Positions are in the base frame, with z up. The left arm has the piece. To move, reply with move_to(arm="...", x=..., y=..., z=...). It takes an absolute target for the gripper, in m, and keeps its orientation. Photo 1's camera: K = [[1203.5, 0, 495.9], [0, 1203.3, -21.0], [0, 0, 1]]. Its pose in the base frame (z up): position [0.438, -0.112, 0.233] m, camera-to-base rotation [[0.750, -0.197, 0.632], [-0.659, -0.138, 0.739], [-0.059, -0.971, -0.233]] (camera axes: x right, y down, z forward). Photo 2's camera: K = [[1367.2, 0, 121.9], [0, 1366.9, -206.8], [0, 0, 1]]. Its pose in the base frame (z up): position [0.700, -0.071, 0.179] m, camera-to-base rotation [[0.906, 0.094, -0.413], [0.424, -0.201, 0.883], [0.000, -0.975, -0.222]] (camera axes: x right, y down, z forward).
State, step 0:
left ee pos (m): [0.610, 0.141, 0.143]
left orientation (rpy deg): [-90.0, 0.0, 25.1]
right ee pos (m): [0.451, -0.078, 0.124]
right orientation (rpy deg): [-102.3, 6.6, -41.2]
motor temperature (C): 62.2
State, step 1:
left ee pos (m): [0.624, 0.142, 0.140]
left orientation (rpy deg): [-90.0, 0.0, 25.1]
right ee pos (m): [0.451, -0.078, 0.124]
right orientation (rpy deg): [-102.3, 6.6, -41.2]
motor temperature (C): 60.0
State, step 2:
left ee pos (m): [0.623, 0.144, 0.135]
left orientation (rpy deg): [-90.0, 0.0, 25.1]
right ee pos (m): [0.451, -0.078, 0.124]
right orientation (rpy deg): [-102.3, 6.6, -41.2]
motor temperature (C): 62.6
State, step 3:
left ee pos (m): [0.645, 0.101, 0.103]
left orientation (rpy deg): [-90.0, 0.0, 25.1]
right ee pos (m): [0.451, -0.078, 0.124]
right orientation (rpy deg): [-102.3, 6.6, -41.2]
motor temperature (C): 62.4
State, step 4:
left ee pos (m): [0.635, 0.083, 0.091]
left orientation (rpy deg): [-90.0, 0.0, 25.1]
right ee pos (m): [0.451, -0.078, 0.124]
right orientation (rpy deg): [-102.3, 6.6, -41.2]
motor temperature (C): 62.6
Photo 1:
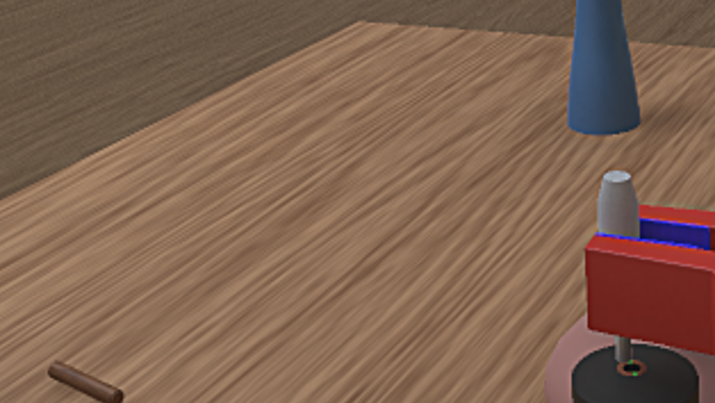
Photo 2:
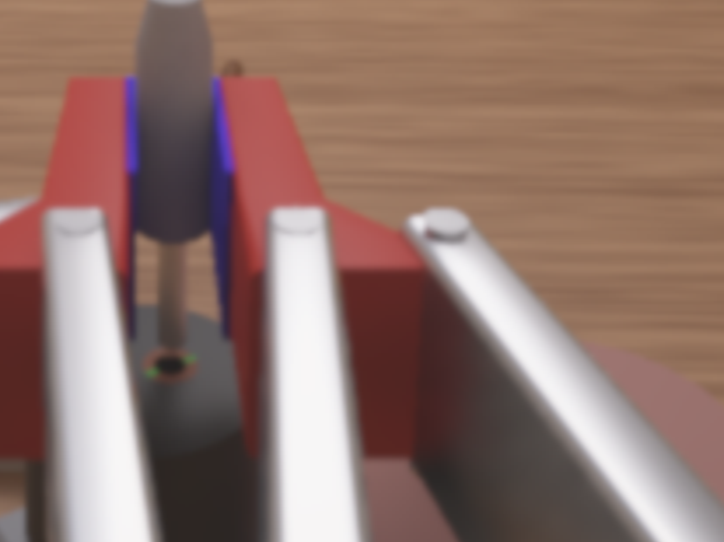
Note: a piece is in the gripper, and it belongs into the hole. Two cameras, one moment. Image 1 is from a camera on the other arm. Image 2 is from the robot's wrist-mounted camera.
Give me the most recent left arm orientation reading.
[-90.0, 0.0, 25.1]
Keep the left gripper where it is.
move_to(arm="left", x=0.635, y=0.083, z=0.091)
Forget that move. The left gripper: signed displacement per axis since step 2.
[0.012, -0.061, -0.044]
